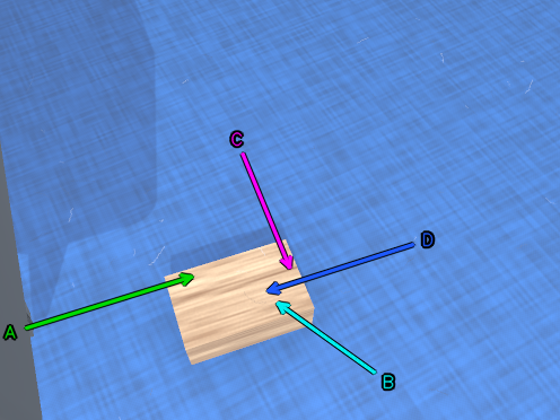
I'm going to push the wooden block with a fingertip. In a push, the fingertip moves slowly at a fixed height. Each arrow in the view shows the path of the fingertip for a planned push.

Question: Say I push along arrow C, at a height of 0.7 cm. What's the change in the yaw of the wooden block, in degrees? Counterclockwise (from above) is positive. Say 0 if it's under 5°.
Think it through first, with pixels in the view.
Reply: The push goes from [242, 154] to [289, 267].
In the view, it goes mostly down.
The center of mass is at [239, 301].
The push's line passes right of the center of mass.
Pushing down, right of the center of mass, turns it clockwise.
Answer: -22
